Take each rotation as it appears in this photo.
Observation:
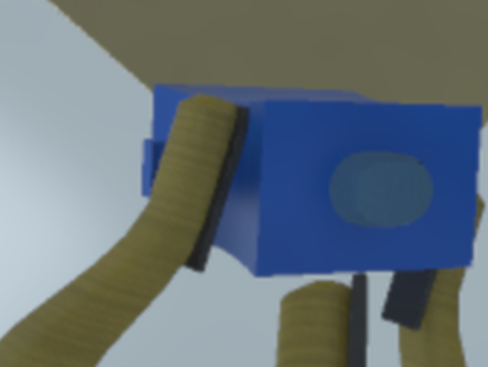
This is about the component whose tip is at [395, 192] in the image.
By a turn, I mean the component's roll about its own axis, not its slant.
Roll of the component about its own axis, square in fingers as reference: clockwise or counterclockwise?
Counterclockwise
